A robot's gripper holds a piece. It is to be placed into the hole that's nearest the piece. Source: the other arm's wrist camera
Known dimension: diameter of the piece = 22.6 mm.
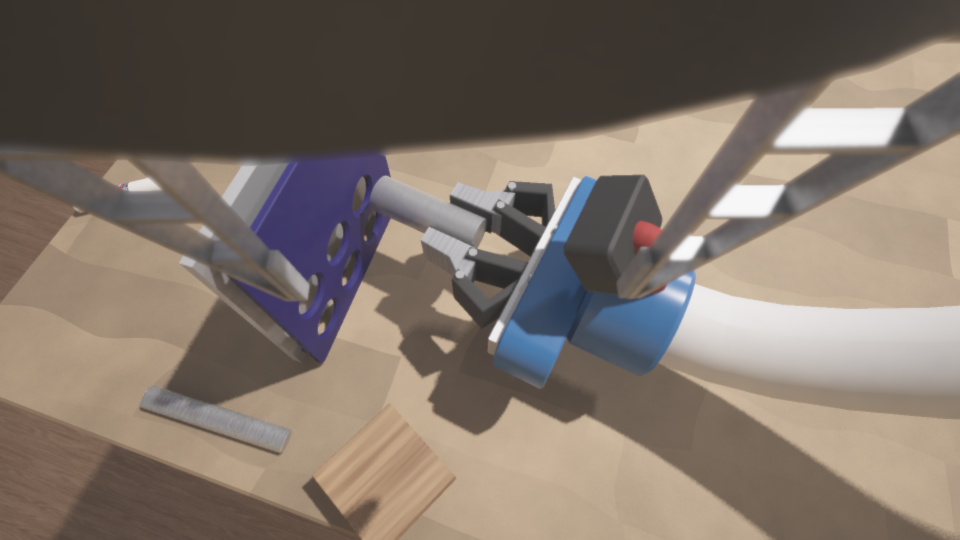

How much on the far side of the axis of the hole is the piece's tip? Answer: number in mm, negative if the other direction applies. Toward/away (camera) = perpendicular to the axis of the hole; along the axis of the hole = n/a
3

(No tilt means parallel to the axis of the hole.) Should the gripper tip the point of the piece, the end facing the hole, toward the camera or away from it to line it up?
Toward the camera

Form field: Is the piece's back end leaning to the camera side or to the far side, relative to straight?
The back end leans 5° to the camera side.

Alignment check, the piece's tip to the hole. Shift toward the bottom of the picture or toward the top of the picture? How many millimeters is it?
4 mm down

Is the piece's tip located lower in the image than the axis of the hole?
No

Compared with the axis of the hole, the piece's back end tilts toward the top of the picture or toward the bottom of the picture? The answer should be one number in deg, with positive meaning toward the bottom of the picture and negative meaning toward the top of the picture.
8

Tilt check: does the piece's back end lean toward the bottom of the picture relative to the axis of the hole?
Yes
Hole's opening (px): [362, 196]
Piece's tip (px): [380, 193]
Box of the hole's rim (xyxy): [354, 177, 371, 214]
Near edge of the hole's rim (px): [355, 194]
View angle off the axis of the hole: 68°
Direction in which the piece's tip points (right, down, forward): [-0.89, -0.41, 0.19]
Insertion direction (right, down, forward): [-0.95, -0.27, 0.13]
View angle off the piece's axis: 65°
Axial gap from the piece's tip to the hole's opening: 9 mm
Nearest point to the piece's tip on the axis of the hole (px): [377, 199]
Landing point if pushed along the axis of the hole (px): [366, 189]
